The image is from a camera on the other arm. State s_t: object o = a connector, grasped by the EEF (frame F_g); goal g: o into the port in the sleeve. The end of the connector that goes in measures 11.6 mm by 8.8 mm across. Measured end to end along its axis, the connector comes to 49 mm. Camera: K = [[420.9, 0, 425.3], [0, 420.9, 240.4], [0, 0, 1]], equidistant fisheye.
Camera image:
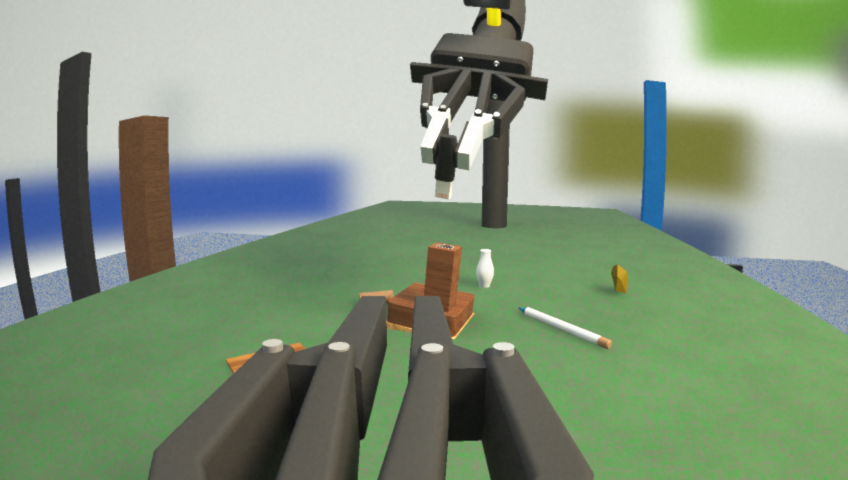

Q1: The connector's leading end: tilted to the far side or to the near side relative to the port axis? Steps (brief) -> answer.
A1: If it were straight, the connector would be seen about 84° from end-on
It's seen about 67° from end-on
Its tail end leans 84 - 67 = 17° to the near side, so its leading end points to the far side
Answer: Far side

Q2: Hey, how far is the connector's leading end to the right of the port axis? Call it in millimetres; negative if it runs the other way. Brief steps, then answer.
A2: Leading end at (442, 197), port at (445, 246)
Gap along the axis ≈ 40.8 mm
Pushed straight in, it lands at (438, 247)
Its miss has a component of 7.1 px left
Scale that way ≈ 1.24 px/mm
Offset = 7.1 / 1.24 = 5.7 mm
Answer: -5.7

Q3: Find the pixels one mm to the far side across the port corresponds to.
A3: 0.3

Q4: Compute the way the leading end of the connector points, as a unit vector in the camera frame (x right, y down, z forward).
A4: [-0.07, 0.87, 0.48]

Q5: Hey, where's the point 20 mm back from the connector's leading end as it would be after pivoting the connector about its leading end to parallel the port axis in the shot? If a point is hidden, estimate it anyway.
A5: (445, 171)
